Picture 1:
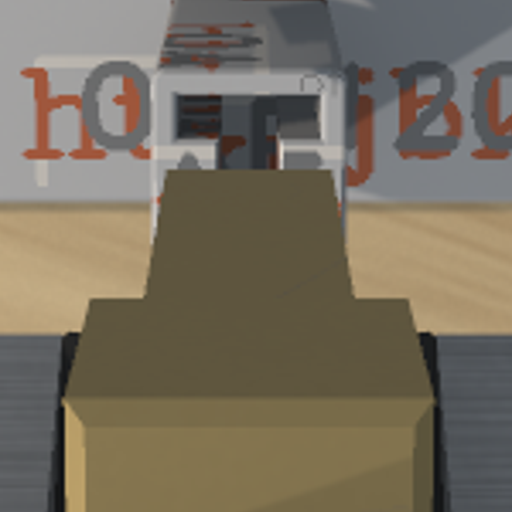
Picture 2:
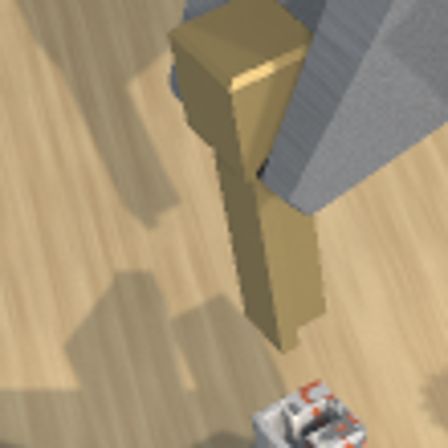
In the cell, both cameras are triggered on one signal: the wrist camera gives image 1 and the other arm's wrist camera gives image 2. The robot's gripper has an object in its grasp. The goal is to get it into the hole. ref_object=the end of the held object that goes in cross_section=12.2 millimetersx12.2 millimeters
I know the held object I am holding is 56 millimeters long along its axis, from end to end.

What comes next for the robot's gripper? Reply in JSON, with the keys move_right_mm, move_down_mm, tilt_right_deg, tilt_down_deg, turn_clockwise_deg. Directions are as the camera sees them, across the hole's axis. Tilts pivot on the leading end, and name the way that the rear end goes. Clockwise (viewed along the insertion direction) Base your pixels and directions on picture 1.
{"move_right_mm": 0.0, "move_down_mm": 0.2, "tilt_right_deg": 0, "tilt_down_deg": 0, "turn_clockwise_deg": 0}
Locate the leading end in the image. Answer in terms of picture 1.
(249, 248)
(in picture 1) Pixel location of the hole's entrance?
(249, 165)
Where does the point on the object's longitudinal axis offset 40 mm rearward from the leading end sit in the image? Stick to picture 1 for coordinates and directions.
(249, 450)
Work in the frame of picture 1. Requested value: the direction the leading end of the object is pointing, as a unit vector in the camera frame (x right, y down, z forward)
[0.00, -0.19, 0.98]
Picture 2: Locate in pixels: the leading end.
(291, 319)
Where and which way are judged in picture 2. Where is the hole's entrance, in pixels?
(308, 422)
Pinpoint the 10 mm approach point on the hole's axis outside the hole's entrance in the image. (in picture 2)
(302, 386)
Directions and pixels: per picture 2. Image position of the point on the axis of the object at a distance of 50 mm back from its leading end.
(252, 70)
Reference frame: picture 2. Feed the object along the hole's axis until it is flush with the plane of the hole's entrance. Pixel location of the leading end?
(307, 422)
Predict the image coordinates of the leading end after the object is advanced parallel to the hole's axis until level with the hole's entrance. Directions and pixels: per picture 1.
(249, 163)
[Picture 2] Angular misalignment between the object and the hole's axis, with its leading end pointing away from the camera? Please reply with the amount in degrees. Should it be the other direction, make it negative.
0
